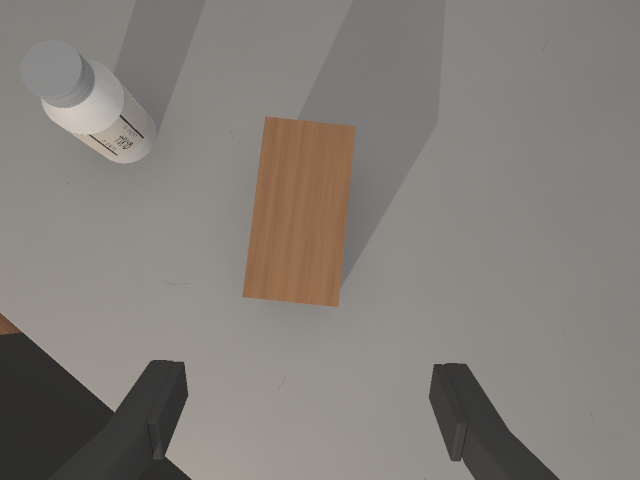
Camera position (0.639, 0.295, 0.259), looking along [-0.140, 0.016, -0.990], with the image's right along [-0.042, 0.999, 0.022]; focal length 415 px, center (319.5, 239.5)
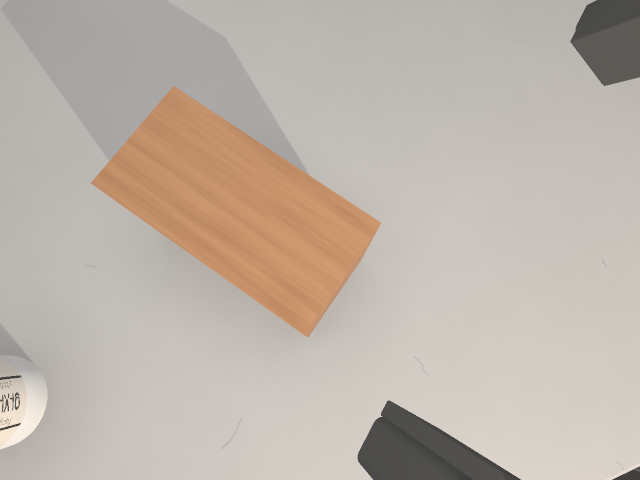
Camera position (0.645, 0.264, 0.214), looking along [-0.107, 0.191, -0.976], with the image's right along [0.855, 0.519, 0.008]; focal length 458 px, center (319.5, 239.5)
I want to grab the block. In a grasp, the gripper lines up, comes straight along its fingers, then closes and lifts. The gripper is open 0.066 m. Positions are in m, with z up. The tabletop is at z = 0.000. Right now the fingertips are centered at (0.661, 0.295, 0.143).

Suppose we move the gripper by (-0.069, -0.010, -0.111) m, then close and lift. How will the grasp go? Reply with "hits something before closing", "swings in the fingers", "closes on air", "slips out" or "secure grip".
secure grip
